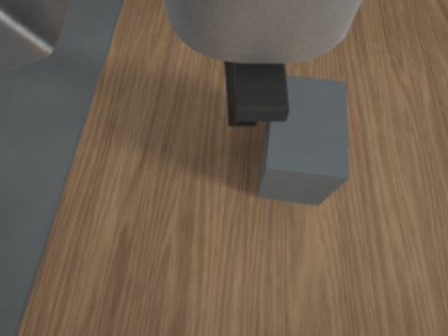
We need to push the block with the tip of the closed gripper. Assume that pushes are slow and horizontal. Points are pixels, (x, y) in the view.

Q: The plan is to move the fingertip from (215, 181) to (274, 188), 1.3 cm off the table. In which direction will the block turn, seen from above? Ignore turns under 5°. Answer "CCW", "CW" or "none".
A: CCW

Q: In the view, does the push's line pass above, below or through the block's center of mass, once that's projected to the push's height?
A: Below it

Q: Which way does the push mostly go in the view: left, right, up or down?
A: right
